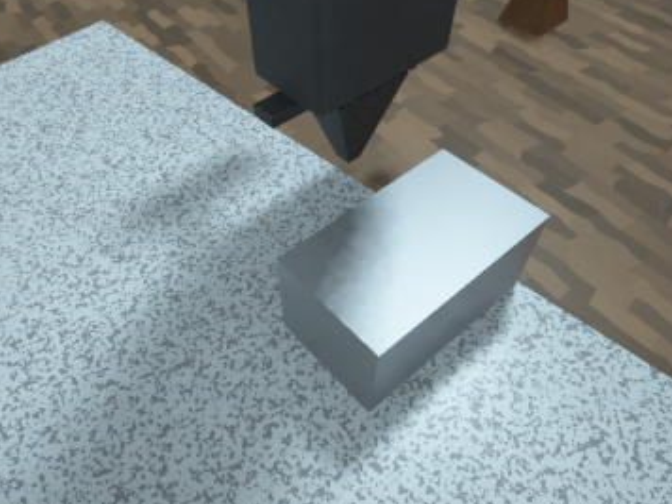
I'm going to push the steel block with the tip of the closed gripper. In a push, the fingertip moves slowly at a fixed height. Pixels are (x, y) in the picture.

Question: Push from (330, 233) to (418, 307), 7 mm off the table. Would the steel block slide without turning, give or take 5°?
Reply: Yes.
